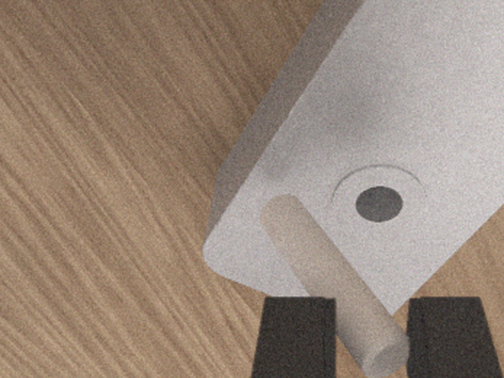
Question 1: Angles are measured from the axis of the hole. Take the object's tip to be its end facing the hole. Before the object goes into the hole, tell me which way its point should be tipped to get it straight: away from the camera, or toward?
Toward
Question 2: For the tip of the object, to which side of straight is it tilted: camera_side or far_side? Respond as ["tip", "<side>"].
["tip", "far_side"]
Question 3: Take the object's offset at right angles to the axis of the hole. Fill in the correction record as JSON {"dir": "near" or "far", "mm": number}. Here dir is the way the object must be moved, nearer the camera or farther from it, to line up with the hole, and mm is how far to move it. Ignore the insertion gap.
{"dir": "far", "mm": 5.7}
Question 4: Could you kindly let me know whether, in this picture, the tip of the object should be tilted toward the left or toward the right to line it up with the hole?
The tip should be tilted toward the right.
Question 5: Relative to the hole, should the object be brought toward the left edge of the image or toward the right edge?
It should be brought toward the right edge.
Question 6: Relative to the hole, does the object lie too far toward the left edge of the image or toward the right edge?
It lies too far toward the left edge.
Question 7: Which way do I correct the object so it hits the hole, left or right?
right
